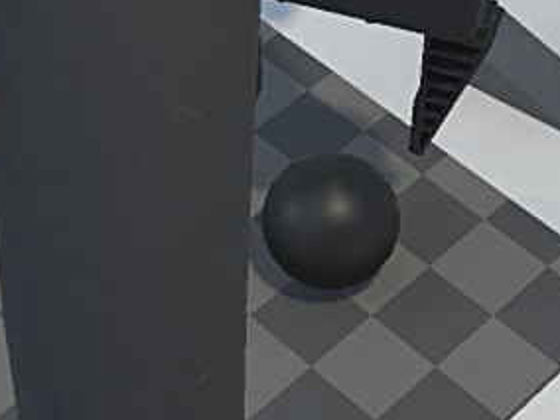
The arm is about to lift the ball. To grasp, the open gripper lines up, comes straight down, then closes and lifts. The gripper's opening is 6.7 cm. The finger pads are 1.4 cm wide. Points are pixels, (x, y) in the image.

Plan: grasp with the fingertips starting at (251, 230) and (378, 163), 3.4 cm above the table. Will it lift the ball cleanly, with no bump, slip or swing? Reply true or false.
true
